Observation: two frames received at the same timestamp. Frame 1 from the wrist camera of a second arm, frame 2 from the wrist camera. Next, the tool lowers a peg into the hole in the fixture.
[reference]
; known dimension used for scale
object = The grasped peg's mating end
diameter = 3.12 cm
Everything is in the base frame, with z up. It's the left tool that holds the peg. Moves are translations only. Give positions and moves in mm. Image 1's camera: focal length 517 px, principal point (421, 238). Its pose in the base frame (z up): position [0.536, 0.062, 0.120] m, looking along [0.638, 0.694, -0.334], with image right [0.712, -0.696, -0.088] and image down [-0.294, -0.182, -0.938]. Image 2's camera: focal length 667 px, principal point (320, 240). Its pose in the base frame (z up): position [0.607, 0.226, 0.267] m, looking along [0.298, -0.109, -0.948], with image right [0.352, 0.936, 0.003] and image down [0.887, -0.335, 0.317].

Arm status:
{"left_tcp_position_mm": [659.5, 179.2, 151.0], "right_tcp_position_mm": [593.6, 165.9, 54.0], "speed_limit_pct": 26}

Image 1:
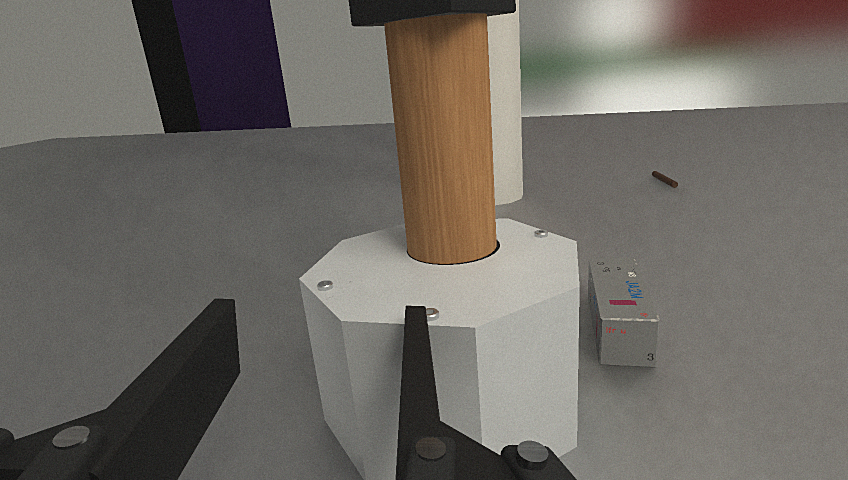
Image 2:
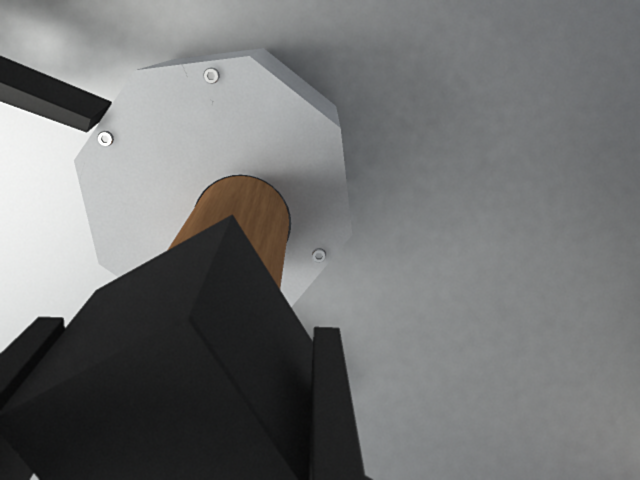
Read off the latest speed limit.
26%

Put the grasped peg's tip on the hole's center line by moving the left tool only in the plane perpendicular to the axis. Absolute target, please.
[659.9, 179.0, 151.0]

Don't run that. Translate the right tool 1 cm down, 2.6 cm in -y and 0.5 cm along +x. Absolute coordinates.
[598.6, 139.9, 44.0]
